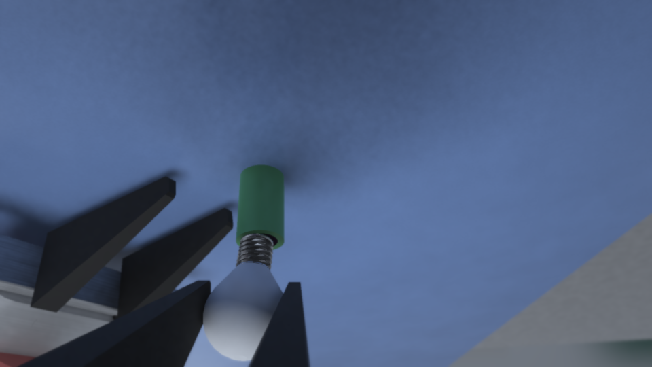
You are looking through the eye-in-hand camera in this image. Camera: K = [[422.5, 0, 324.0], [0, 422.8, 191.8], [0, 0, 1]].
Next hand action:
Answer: Swing the grasped component's back end 5 deg right and 7 deg away from the camera, pivoting on its leading end. Move the grasped component 1.1 mm right and 1.4 mm away from the camera. Then guide it straight in.
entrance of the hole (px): [260, 241]
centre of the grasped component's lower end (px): [257, 242]
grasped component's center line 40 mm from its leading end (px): [240, 356]
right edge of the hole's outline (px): [277, 241]
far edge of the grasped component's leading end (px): [256, 250]
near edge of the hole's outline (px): [260, 233]
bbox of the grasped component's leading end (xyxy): [240, 232, 273, 250]
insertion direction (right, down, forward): [-0.06, -0.84, 0.54]
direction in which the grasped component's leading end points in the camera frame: [0.02, -0.76, 0.65]
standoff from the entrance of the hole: 1.0 mm
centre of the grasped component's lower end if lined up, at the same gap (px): [260, 243]
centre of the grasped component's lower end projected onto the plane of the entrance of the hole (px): [257, 239]
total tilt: 9 deg
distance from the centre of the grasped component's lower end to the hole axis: 1.8 mm
